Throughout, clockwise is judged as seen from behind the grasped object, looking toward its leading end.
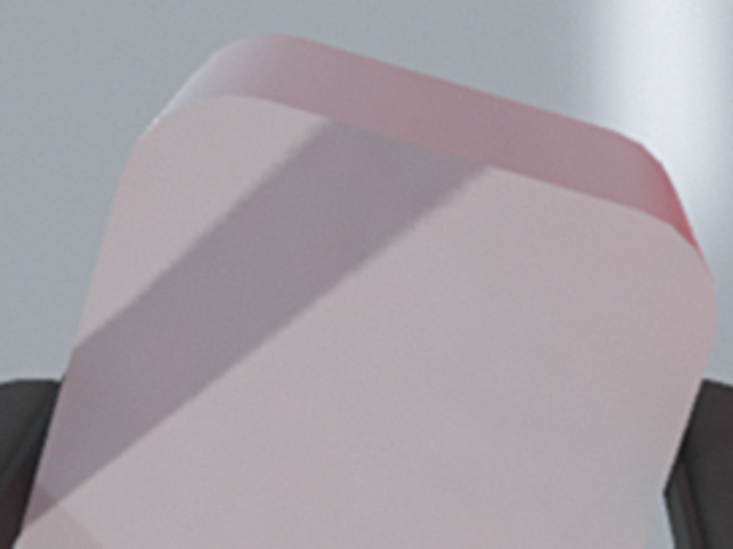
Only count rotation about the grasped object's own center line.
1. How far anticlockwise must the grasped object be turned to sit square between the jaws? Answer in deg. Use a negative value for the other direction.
+17
